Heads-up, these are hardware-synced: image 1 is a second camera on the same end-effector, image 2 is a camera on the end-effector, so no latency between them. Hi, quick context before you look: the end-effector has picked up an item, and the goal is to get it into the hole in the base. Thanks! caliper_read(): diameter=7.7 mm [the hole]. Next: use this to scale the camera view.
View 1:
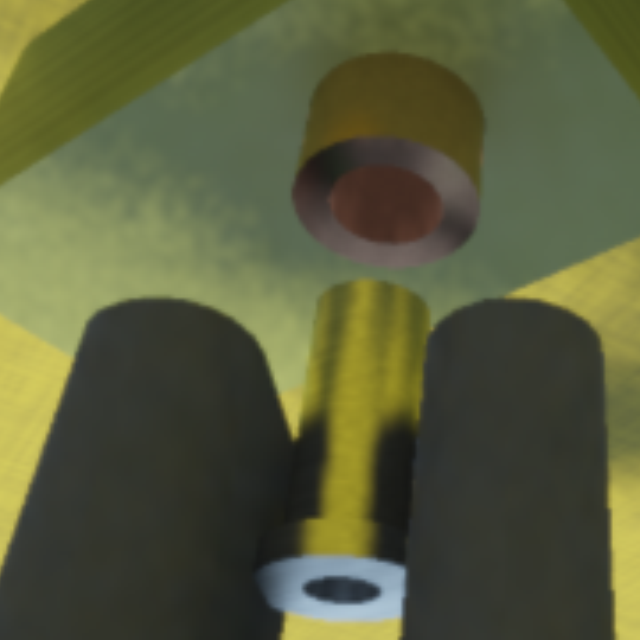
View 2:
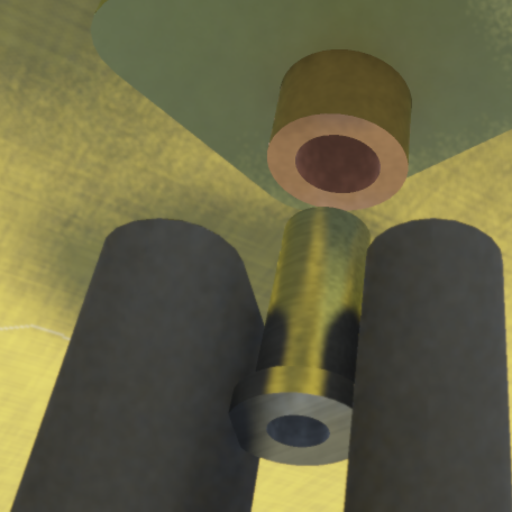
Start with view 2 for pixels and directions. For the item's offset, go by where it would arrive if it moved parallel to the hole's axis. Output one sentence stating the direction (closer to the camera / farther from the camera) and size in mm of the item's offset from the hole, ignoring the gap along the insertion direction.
The item is 0.6 mm closer to the camera.
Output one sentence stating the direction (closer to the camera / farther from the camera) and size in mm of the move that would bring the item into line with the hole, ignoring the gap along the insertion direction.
Move it 0.6 mm farther from the camera.
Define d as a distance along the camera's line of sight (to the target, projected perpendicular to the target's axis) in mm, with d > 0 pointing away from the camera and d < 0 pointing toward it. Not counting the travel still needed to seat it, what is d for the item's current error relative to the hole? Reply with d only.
-0.6
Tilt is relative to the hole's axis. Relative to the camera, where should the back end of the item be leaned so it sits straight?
Away from the camera
